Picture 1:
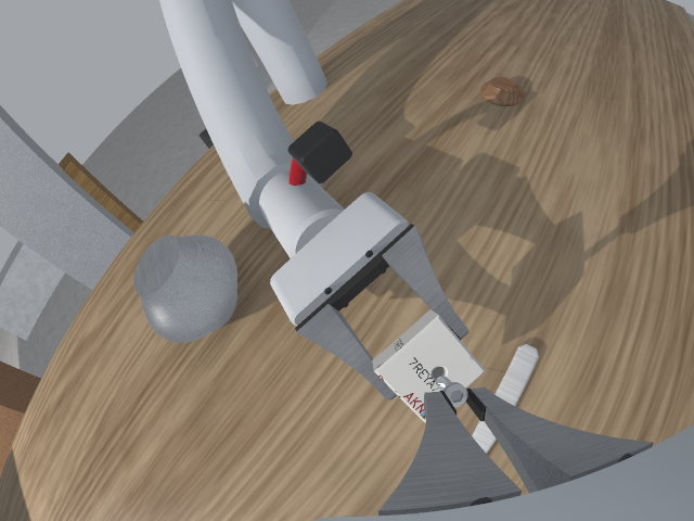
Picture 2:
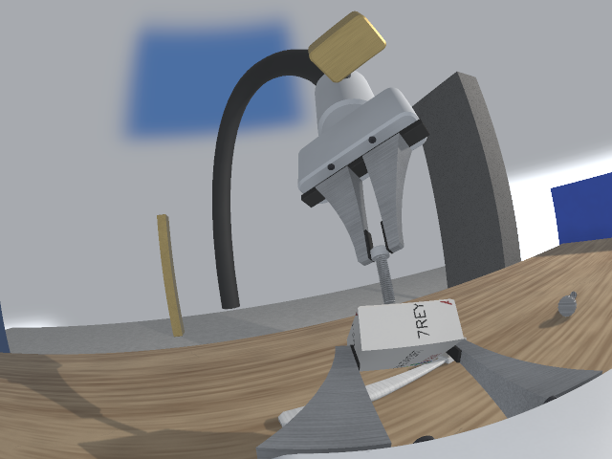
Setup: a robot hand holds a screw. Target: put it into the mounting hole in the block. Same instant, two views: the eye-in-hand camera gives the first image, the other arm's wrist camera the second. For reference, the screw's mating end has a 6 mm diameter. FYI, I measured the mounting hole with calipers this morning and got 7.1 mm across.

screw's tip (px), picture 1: (441, 381)
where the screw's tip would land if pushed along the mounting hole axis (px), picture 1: (436, 374)
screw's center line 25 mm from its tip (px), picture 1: (454, 394)
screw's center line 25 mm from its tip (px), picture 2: (380, 255)
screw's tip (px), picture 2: (389, 302)
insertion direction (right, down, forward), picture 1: [0.02, -0.01, 1.00]
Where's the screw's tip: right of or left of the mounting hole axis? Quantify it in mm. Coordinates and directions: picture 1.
left, 1 mm
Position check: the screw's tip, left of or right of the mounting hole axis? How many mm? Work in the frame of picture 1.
left, 1 mm
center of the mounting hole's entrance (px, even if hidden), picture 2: (390, 323)
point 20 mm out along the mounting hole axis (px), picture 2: (384, 285)
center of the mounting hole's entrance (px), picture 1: (439, 373)
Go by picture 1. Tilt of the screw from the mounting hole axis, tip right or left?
right
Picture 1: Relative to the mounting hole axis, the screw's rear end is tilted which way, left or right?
left
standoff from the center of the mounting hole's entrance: 10 mm
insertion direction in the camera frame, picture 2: [0.01, 0.78, -0.63]
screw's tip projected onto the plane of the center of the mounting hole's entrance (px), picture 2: (392, 322)
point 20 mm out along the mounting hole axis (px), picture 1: (450, 389)
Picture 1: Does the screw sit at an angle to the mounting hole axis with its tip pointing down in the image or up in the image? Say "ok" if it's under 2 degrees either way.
down
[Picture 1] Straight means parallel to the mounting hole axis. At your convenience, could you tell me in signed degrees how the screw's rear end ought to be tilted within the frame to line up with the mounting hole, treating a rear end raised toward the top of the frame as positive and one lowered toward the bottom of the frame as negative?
-10°
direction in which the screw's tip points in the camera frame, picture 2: [0.09, 0.87, -0.49]
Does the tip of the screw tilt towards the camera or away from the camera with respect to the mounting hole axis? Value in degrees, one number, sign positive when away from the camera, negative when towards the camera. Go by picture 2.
11
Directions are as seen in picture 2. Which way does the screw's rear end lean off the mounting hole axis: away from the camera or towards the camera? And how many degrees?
towards, 11 degrees
